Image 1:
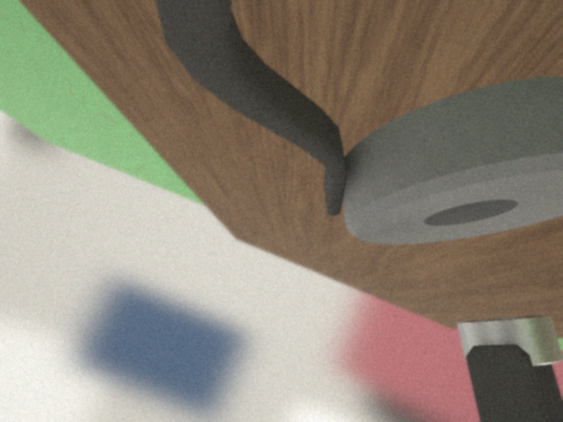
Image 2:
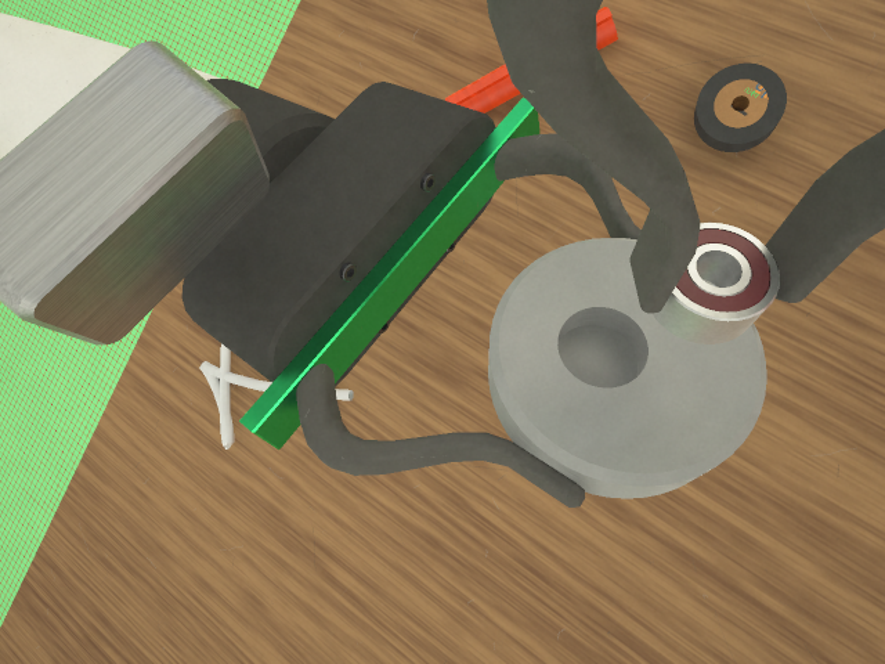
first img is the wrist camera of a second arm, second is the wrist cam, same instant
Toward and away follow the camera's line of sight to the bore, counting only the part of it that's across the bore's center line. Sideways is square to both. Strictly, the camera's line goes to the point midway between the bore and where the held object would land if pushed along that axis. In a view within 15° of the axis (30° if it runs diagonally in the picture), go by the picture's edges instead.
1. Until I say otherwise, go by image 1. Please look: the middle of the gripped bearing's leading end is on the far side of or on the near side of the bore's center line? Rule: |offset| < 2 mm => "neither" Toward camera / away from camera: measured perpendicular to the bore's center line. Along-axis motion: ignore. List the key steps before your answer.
Image 1: leading end at [501, 319], bore at [468, 214]
Image 2: leading end at [700, 295], bore at [602, 346]
Let g be the gap along the axis, d the offset away from image 1's camera, and s the offset to the right in image 1
s ≈ 1.0 mm
In image 1 it looks 25.1 mm out along the axis: 0.98 g + 0.21 d = 25.1
In image 2 it looks 11.2 mm across the axis (right is positive): 0.94 d - 0.34 s = 11.2
Solving: g = 23.0 mm, d = 12.3 mm
Final answer: Far side
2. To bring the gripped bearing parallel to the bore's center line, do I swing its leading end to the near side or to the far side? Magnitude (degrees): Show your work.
Leading end at [501, 319]
10 mm back along its center line: [513, 366]
If it were straight, that would be at [513, 365]
The difference has a component of 0.1 px to the near side
At about 0.71 px/mm, that's 0.1 / 0.71 = 0.1 mm
Its back end leans asin(0.1 / 10) = 1° that way, so its leading end points to the far side
Final answer: 1 degree to the near side
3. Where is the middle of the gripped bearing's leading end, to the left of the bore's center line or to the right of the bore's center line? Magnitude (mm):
1.0 mm right
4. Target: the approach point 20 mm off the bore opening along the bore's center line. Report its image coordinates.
[492, 306]
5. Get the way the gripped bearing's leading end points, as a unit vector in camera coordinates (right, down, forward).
[-0.09, -0.95, 0.30]
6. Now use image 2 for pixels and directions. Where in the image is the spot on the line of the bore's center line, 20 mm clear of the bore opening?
[624, 300]
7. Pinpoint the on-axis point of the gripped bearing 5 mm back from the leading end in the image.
[710, 281]
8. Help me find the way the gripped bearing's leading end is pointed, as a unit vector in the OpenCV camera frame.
[0.07, 0.44, 0.90]
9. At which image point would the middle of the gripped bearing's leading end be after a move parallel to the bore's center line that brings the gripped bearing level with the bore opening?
[661, 349]
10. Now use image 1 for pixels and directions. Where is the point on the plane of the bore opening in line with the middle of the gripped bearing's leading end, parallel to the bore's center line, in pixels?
[475, 223]
